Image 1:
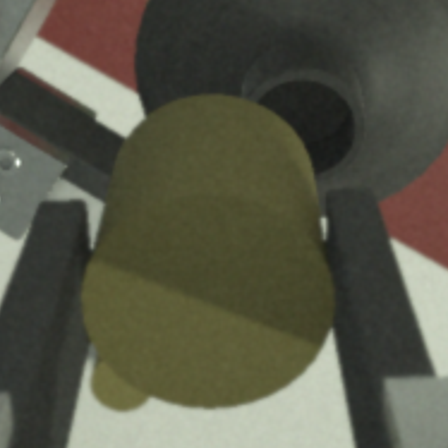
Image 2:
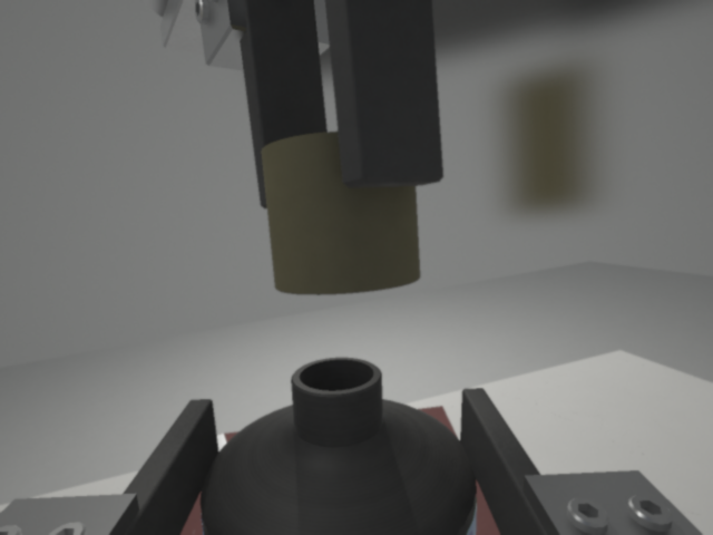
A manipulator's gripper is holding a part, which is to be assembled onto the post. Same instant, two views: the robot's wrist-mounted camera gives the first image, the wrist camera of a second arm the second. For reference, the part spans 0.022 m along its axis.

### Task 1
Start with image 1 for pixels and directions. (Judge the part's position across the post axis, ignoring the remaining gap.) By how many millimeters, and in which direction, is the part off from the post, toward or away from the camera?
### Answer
2.6 mm toward the camera
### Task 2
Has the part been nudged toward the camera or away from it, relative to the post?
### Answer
Toward it
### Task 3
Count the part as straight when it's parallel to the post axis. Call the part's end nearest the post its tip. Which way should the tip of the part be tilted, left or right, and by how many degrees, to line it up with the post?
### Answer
Right, 4 degrees
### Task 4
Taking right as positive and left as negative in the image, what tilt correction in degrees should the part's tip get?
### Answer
4°
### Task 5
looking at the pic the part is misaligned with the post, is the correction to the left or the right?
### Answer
to the right
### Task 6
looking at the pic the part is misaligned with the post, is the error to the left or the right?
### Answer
to the left
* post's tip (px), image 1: [302, 128]
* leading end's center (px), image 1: [213, 185]
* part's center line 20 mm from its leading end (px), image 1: [208, 291]
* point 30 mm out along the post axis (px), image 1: [305, 253]
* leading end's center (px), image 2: [348, 282]
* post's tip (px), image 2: [336, 373]
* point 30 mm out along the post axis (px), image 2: [330, 230]
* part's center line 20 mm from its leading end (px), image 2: [339, 162]
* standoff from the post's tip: 21.7 mm
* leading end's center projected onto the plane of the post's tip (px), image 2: [352, 398]
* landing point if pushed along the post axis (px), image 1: [225, 107]
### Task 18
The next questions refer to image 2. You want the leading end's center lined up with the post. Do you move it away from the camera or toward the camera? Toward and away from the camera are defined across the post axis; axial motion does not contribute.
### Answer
away
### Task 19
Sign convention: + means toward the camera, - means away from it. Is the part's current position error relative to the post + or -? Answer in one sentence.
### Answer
The error is +.
